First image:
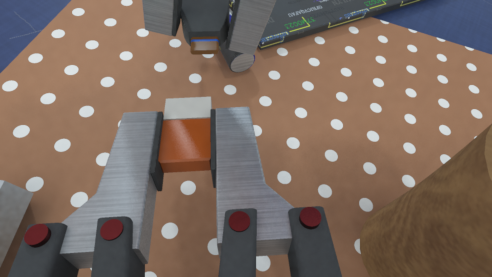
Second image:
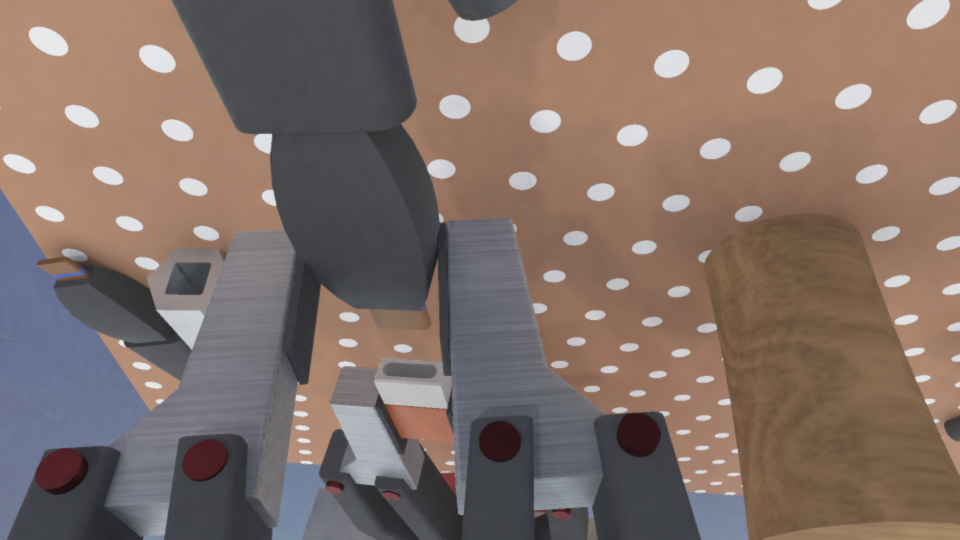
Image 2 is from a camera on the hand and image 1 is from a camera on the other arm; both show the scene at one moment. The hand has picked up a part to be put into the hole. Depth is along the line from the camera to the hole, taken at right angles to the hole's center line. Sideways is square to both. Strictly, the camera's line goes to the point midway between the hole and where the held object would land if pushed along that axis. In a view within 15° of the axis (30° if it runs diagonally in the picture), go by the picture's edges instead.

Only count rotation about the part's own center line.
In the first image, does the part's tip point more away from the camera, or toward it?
Toward
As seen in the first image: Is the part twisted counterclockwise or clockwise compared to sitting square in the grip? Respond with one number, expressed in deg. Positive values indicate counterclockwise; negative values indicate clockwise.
12
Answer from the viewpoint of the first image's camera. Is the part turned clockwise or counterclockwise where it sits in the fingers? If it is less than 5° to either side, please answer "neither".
Counterclockwise
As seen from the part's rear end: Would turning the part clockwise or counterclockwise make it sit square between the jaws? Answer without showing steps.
Counterclockwise
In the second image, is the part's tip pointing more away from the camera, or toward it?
Away
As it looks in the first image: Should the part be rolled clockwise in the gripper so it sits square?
Yes
